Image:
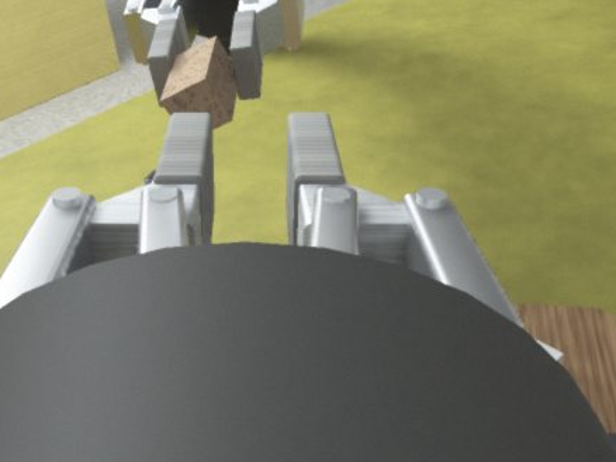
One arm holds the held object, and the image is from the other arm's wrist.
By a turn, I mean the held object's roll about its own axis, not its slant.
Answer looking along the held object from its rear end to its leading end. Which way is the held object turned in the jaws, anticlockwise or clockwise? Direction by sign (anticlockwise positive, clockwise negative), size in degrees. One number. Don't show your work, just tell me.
-21
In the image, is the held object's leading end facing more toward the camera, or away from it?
Toward
